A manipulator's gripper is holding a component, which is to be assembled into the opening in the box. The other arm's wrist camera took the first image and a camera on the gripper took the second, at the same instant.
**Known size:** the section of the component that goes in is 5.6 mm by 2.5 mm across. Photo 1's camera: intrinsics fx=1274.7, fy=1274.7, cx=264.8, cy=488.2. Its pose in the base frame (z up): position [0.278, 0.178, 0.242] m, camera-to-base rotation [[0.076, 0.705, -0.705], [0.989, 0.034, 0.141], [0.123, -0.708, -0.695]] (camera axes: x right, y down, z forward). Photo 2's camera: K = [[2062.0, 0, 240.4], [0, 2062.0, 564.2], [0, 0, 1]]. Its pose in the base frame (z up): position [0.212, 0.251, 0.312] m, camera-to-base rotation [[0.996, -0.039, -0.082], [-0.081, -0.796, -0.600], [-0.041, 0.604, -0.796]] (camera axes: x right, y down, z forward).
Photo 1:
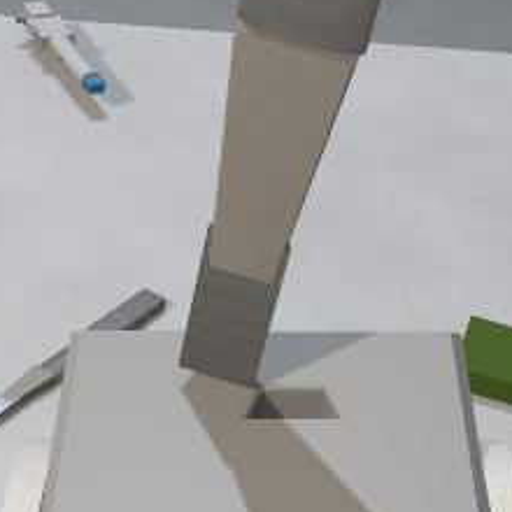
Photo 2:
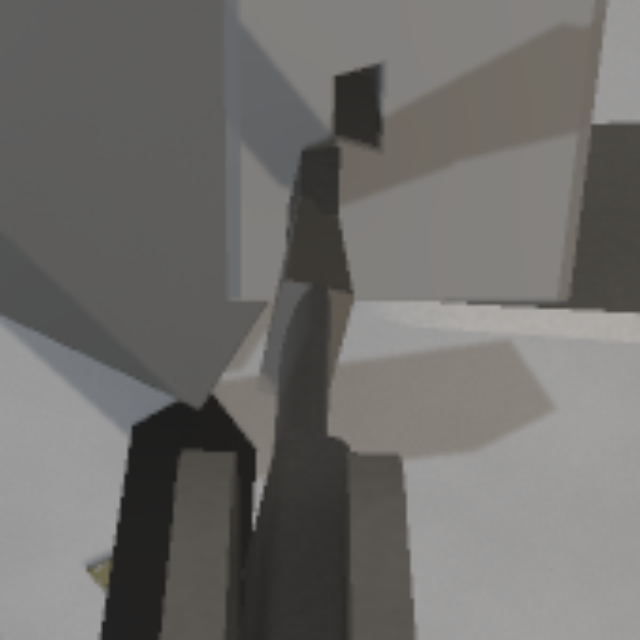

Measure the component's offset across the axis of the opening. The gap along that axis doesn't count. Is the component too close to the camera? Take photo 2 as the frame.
No.

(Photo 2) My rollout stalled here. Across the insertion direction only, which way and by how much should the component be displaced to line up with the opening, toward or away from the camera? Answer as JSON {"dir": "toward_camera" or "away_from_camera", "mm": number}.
{"dir": "toward_camera", "mm": 5.1}

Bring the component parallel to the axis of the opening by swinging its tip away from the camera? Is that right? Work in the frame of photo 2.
No

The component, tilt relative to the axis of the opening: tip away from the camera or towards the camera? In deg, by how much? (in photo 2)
12 degrees away

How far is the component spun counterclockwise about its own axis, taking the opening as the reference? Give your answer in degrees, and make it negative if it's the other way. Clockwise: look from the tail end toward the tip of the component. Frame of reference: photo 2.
-12

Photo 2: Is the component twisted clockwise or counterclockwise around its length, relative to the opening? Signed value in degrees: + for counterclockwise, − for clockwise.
-12

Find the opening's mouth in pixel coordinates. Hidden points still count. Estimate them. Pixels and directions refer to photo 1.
(293, 401)

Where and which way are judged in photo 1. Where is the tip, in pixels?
(219, 368)

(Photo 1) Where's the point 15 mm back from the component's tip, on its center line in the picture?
(263, 189)

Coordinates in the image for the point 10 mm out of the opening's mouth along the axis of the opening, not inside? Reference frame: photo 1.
(296, 287)

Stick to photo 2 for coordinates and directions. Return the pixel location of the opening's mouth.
(357, 107)

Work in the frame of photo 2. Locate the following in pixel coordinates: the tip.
(313, 179)

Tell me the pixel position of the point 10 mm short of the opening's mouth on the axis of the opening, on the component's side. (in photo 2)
(361, 192)

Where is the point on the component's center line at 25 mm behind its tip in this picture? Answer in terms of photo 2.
(305, 339)

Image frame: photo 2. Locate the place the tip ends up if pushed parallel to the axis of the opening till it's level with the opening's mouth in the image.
(312, 174)

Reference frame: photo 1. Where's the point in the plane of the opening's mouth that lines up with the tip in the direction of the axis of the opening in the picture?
(219, 374)

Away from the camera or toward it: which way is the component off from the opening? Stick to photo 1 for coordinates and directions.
away

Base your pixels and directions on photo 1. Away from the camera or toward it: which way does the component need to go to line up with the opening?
toward
